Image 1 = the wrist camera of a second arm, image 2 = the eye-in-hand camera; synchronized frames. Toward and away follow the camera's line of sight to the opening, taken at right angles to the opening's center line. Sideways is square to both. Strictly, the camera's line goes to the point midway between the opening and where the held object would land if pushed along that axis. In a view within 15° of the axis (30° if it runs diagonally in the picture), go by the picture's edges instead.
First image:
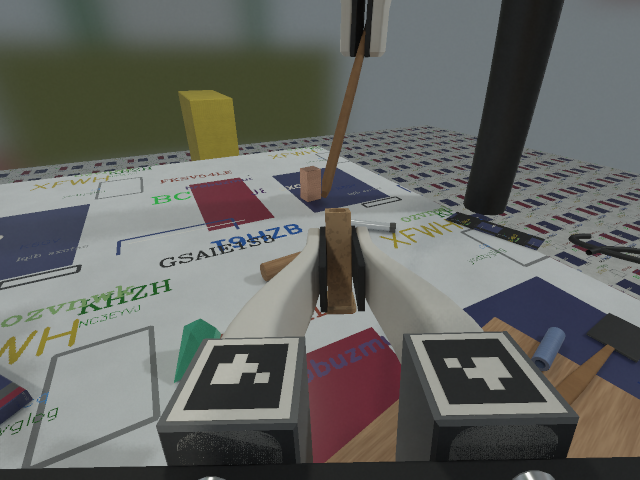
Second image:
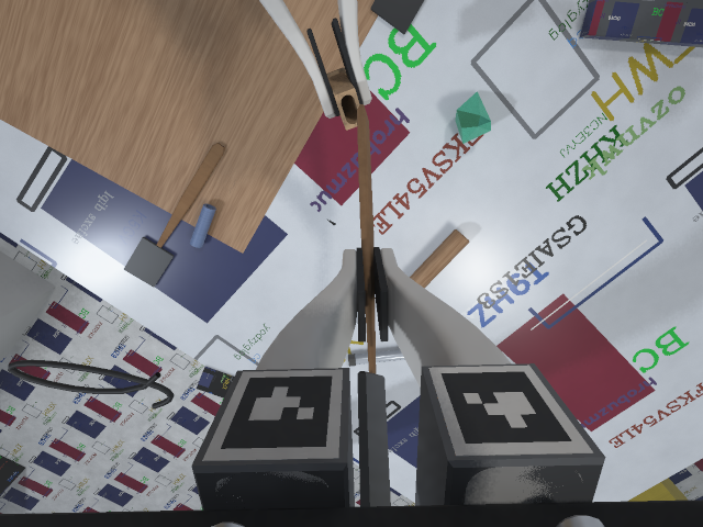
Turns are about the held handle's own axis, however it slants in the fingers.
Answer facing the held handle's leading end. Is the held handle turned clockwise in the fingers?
yes
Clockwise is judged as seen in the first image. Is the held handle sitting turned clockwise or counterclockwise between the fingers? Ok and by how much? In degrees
13.7° clockwise
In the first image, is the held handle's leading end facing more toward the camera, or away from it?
toward
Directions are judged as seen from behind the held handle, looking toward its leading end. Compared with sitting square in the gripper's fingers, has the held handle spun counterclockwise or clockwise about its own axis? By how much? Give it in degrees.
13.7° counterclockwise
